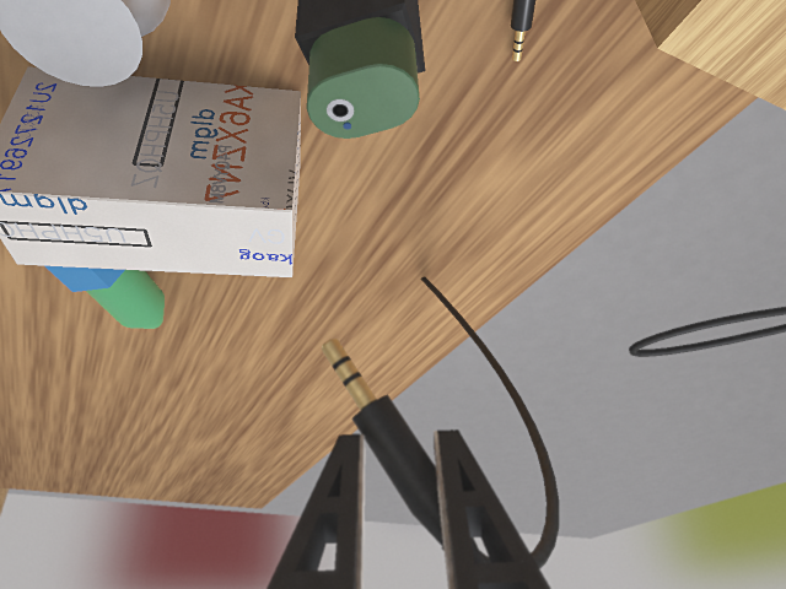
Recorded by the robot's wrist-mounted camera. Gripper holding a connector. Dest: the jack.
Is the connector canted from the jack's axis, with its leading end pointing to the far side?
No

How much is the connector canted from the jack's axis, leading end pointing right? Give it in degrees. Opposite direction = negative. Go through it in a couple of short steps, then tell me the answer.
Leading end at (328, 342)
30 mm back along its center line: (422, 487)
If it were straight, that would be at (323, 514)
The difference has a component of 101.1 px right
At about 6.22 px/mm, that's 101.1 / 6.22 = 16.3 mm
Its tail end leans asin(16.3 / 30) = 33° that way, so its leading end points left
=> -33

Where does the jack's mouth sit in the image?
(340, 110)

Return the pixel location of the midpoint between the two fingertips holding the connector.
(399, 440)

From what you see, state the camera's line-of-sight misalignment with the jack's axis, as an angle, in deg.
39°

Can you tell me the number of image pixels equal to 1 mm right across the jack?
4.2

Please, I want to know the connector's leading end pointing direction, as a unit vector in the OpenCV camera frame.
[-0.55, -0.79, 0.26]

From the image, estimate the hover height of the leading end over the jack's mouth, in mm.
63.0 mm

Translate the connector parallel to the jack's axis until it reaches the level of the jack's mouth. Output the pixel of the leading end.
(334, 111)
